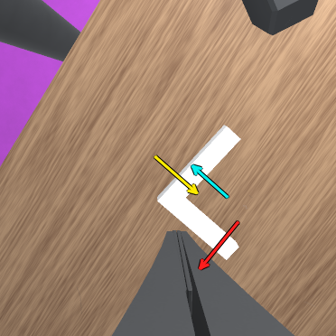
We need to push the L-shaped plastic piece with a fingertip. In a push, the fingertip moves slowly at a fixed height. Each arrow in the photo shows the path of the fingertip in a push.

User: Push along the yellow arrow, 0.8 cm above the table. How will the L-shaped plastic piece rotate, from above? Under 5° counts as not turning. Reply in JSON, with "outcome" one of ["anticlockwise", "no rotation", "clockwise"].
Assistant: {"outcome": "no rotation"}
